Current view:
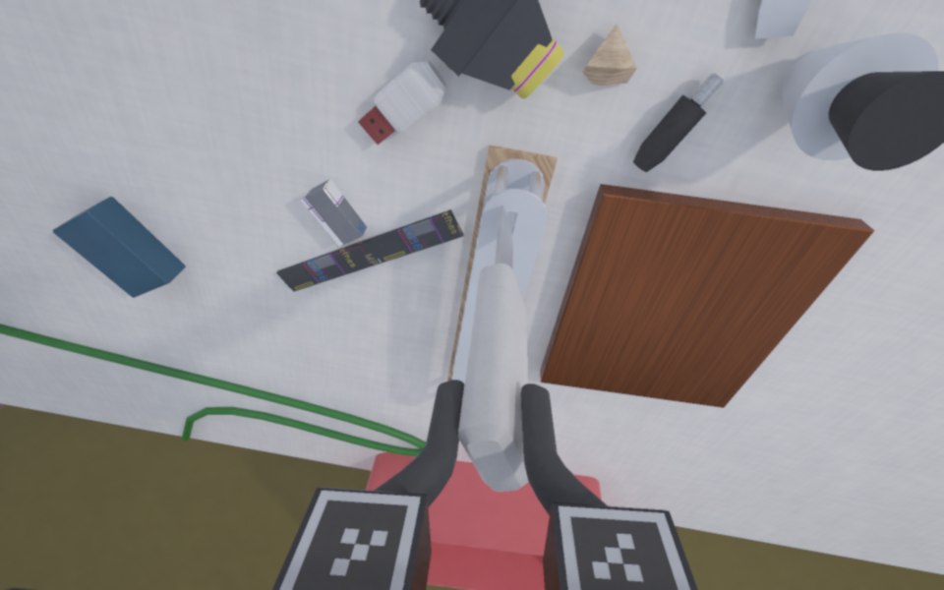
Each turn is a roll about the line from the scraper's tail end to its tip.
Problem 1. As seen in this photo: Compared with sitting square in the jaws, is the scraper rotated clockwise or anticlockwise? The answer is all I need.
Anticlockwise
